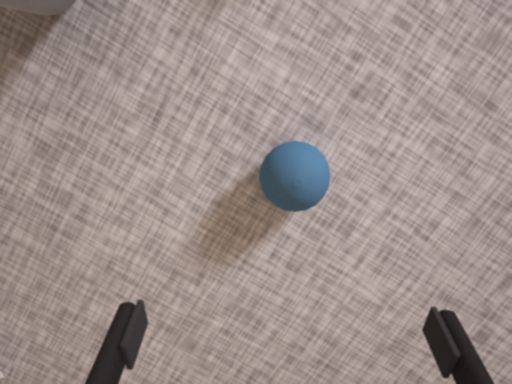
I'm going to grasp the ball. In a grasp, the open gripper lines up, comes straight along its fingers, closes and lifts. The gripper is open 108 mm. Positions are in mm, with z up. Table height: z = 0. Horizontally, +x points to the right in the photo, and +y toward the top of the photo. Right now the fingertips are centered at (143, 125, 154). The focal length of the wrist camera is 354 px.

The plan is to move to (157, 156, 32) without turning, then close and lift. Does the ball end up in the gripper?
Yes.
